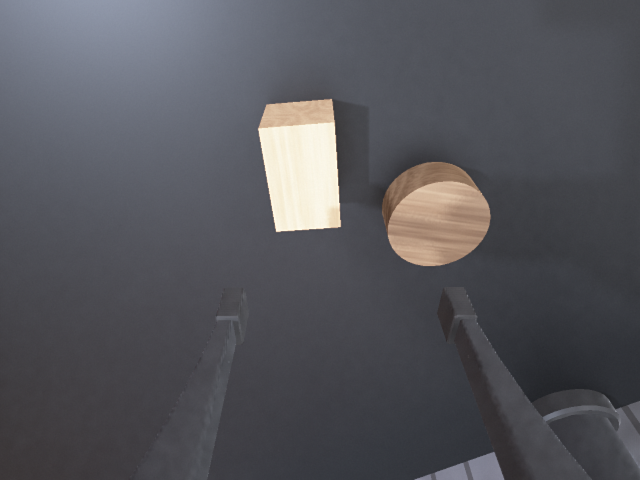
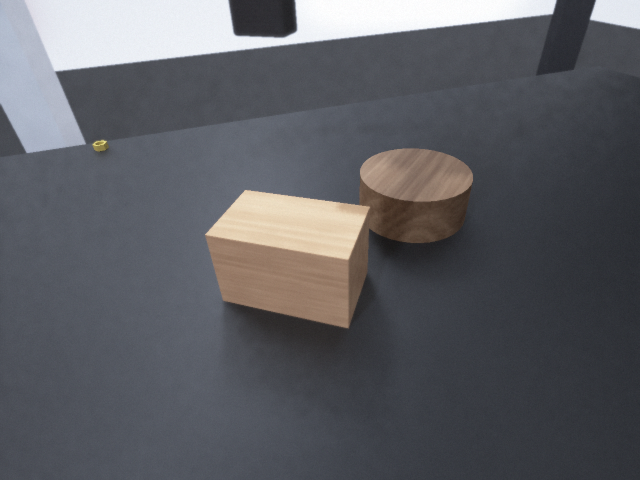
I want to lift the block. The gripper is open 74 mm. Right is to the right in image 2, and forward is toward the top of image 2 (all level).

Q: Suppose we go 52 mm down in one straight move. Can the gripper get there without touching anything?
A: Yes
